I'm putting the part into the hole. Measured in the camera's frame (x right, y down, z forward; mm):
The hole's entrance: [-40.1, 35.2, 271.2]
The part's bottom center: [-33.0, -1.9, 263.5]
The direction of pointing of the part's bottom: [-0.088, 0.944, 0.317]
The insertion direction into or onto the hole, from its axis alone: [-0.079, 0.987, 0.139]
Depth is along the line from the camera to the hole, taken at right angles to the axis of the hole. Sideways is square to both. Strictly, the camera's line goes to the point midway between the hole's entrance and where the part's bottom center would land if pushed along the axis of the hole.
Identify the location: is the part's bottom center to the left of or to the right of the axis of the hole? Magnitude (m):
0.0037 m right
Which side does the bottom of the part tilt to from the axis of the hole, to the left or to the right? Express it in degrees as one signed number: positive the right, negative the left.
1
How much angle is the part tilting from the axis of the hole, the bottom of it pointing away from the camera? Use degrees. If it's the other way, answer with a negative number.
10
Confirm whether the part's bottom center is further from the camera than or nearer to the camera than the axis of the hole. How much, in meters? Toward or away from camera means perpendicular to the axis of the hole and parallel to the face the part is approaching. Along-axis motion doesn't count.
0.0029 m nearer
